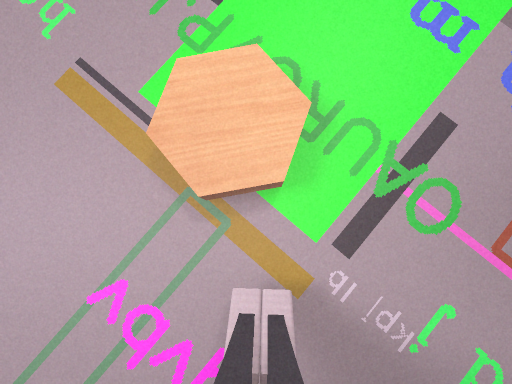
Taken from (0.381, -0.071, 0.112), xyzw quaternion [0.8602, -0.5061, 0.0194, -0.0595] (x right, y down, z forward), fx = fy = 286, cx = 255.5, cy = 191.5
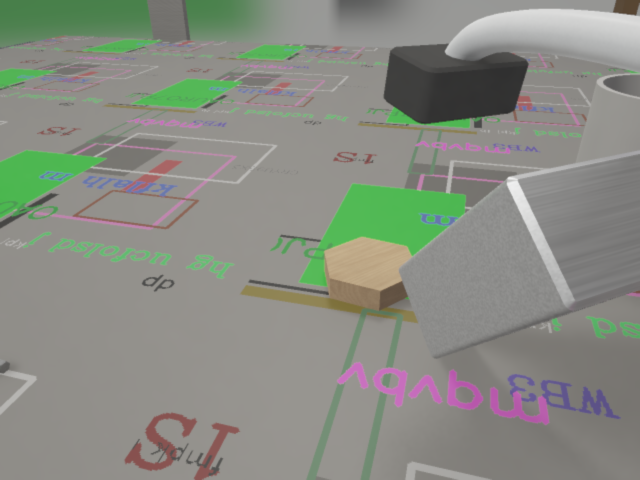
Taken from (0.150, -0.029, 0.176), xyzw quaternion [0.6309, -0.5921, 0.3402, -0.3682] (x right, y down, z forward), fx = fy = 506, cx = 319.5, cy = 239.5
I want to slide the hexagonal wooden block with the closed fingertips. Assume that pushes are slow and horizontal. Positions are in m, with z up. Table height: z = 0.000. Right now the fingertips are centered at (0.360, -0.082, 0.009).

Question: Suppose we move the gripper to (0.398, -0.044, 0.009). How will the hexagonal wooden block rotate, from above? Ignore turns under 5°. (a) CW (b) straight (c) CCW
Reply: a

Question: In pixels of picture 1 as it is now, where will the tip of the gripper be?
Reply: (222, 150)

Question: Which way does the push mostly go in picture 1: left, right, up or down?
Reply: up

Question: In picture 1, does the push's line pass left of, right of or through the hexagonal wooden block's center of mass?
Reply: Left of it
